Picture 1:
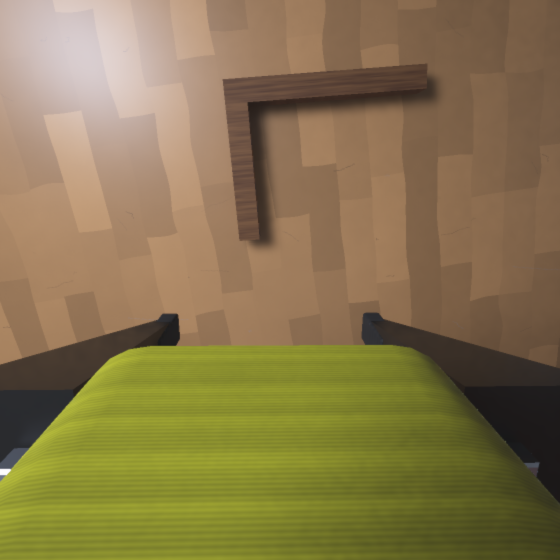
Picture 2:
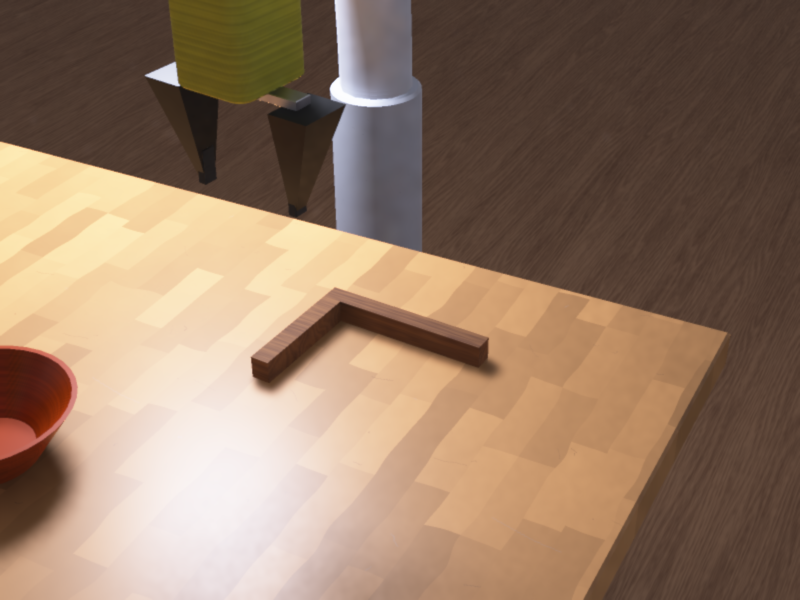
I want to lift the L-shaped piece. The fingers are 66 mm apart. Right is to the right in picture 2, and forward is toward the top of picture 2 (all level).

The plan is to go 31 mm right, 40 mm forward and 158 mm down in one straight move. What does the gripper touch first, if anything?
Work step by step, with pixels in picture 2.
Path of the gripper's tip: (251, 196) to (318, 368)
Height above the table: 149 mm to -8 mm
After 158 mm, a finger hits the table at (363, 376).
Answer: The table
